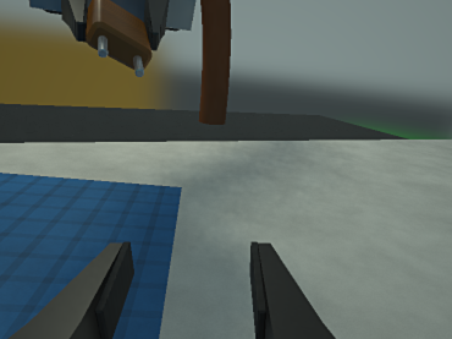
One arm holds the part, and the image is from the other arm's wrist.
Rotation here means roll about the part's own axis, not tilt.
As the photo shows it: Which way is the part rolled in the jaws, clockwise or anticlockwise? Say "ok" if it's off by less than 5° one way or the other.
Clockwise

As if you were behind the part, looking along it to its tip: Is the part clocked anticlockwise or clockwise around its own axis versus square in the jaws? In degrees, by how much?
Anticlockwise, 25.2°

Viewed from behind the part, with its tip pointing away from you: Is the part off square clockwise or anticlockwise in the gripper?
Anticlockwise
